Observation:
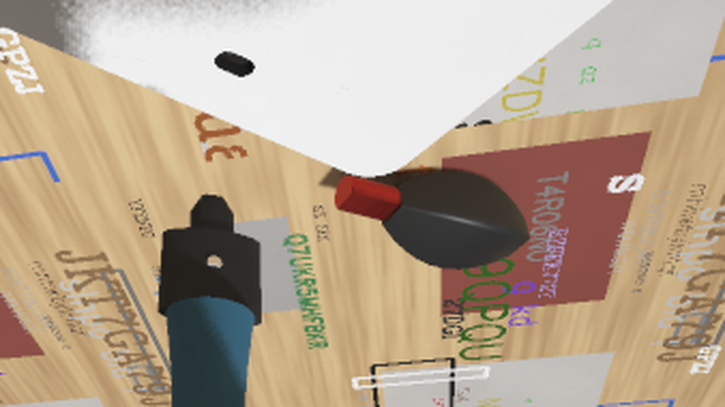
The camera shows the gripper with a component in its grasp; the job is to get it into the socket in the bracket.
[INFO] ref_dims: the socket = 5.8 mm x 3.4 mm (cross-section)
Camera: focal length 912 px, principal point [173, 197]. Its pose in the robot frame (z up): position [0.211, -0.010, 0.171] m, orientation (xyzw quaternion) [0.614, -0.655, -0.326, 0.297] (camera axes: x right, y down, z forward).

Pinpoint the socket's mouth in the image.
[234, 64]
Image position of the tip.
[212, 199]
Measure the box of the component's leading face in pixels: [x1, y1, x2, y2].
[200, 194, 224, 203]
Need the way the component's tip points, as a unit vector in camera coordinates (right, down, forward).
[0.04, -0.78, 0.63]
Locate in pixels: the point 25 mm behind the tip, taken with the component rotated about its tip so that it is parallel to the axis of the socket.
[215, 398]
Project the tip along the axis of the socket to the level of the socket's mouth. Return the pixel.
[209, 54]
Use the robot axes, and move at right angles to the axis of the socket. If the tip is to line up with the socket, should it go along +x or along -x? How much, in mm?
-x, 2 mm
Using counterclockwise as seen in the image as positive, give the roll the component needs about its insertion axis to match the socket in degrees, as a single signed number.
-22
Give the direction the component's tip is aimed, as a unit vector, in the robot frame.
[-0.02, -0.03, -1.00]
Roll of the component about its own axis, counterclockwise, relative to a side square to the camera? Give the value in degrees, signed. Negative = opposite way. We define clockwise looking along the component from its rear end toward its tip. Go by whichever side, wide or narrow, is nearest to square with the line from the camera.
-10
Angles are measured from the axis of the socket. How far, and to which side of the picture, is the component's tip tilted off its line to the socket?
2° to the right
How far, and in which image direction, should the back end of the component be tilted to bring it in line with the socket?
2° to the right
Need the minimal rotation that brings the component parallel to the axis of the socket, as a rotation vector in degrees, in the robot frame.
[2, -1, 0]
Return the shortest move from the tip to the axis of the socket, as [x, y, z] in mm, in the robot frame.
[-1.9, -3.2, 0.0]
